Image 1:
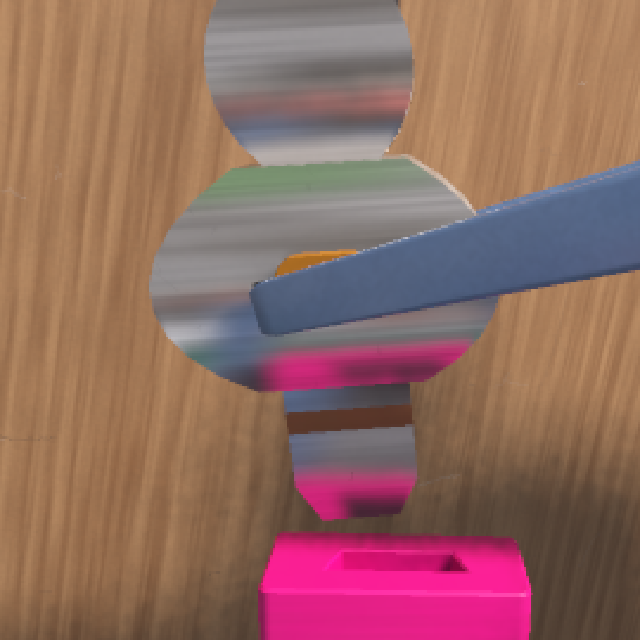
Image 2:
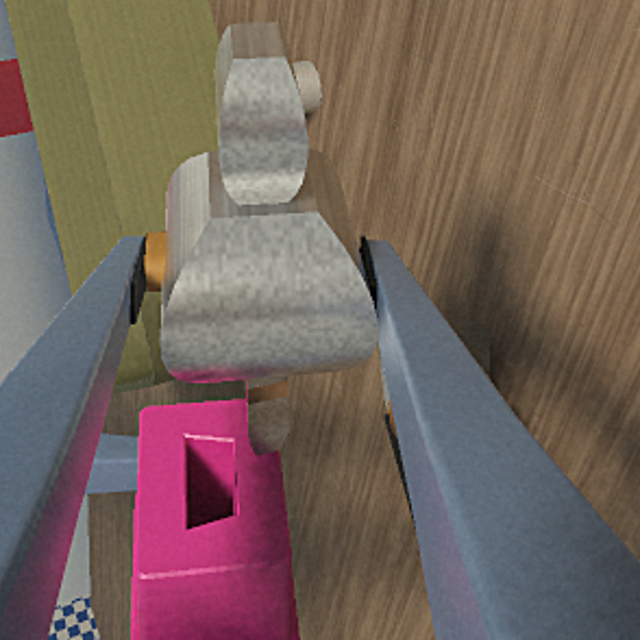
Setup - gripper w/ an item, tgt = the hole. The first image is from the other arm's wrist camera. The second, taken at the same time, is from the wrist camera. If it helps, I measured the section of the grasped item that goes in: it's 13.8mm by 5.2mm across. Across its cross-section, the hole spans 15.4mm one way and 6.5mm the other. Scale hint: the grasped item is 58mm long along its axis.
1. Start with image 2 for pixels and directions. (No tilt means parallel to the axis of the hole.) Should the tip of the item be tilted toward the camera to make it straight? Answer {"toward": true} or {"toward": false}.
{"toward": false}
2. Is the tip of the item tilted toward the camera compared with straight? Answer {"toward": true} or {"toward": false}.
{"toward": true}
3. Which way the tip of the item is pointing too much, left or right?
It points too much to the right.
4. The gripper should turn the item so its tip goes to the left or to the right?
So the tip goes to the left.
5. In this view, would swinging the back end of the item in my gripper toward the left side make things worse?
Yes
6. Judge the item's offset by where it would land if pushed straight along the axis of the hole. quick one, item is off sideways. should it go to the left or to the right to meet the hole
to the left
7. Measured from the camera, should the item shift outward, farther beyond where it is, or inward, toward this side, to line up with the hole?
Inward
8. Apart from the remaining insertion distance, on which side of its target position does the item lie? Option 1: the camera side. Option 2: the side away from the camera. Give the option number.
2
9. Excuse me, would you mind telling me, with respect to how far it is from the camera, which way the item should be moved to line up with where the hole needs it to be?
Nearer the camera
